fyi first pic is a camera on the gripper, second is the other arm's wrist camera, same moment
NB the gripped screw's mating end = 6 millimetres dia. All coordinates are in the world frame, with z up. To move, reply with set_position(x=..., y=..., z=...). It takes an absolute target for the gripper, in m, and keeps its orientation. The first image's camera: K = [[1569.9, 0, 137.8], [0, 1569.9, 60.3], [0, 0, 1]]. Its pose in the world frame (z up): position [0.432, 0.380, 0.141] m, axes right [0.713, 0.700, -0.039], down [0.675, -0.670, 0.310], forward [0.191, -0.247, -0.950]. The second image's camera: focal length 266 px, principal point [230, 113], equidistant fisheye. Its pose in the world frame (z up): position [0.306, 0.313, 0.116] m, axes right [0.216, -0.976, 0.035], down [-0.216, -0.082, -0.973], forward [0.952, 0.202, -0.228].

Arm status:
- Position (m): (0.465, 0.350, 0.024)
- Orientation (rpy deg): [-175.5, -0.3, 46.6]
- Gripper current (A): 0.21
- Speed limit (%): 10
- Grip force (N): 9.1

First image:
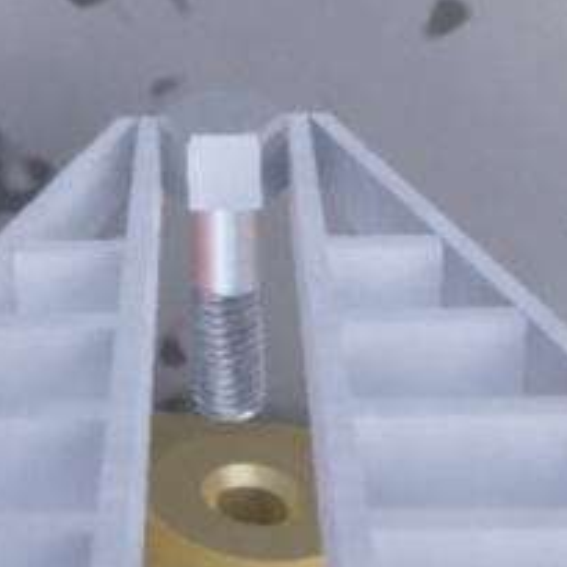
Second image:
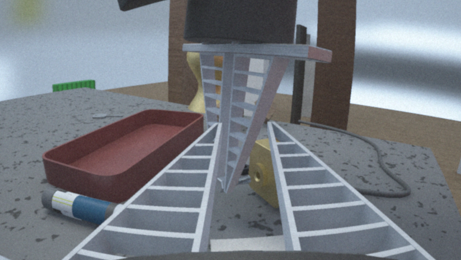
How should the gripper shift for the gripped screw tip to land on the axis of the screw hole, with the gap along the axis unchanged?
set_position(x=0.467, y=0.352, z=0.023)

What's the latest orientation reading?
[-175.5, -0.3, 46.6]
